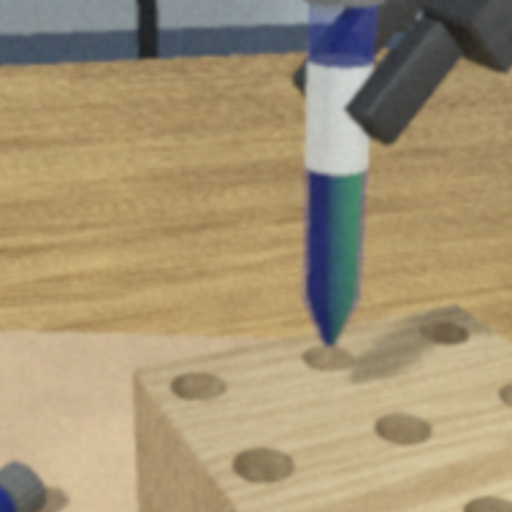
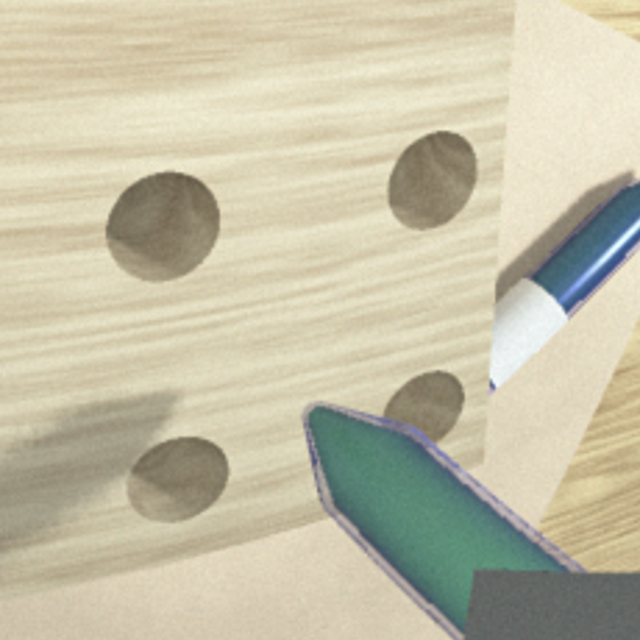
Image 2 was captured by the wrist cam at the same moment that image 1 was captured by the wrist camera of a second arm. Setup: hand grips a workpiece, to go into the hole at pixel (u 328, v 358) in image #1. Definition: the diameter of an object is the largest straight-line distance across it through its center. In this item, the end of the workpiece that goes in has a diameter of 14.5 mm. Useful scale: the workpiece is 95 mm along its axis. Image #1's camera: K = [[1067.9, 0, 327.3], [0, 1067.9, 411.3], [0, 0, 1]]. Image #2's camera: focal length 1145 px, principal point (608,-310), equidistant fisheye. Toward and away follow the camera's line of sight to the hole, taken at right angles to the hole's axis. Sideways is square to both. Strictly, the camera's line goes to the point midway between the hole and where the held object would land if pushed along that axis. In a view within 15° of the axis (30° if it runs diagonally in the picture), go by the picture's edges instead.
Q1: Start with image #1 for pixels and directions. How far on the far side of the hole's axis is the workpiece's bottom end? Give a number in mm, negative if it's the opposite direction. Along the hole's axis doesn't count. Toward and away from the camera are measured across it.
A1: -22.6

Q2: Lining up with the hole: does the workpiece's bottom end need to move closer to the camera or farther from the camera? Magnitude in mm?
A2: Farther, 22.6 mm

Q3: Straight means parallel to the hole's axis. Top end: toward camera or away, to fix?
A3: toward

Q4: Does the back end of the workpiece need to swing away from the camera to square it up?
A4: No

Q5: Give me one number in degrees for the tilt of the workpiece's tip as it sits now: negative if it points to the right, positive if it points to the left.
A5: -1.6°

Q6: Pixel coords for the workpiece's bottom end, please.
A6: (329,345)

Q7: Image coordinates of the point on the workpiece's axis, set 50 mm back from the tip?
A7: (336,152)

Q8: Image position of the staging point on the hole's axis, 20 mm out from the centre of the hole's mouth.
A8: (333,293)

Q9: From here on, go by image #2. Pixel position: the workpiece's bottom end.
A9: (314,412)

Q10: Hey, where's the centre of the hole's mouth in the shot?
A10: (178,480)

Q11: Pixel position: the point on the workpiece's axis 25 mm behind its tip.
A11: (437,533)

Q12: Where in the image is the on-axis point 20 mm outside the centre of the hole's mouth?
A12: (249,569)

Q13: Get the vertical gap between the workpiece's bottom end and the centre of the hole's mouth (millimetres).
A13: 16.4 mm

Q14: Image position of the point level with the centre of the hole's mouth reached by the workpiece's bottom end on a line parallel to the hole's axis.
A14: (252,348)

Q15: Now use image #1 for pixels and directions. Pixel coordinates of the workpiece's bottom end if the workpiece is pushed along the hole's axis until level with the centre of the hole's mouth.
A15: (325,399)
